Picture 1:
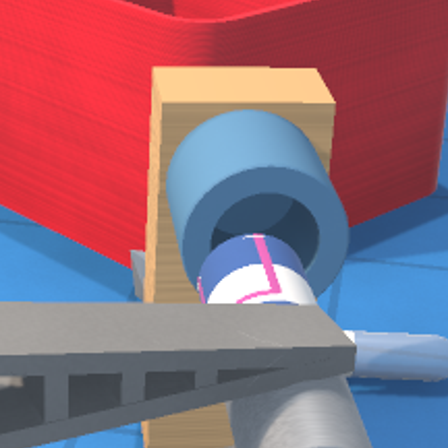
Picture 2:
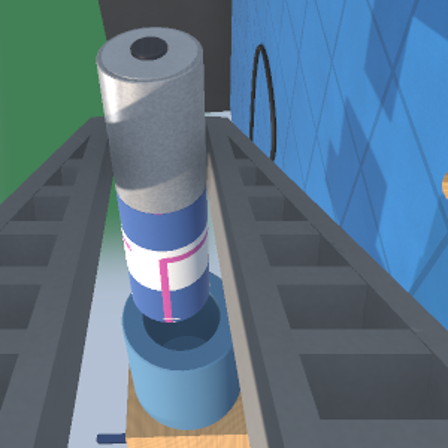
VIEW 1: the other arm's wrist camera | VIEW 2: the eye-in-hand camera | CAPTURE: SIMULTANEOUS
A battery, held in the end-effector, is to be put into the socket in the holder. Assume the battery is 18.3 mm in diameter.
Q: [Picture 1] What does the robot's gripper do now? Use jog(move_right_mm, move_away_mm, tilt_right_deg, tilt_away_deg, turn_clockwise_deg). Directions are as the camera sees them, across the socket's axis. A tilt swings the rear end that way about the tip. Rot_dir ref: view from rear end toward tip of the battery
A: jog(4.6, 3.4, 0, -1, 0)
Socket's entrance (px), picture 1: (265, 243)
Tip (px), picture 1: (250, 280)
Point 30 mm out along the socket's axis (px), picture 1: (292, 320)
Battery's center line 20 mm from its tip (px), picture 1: (268, 338)
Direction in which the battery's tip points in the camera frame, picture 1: [-0.08, -0.45, 0.89]
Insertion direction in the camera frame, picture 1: [-0.08, -0.43, 0.90]
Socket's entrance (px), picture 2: (181, 314)
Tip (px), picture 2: (170, 288)
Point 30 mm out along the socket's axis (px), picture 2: (173, 237)
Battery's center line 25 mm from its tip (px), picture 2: (163, 214)
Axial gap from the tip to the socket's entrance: 1.85 cm
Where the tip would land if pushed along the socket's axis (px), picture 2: (175, 333)
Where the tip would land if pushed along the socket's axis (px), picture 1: (236, 235)
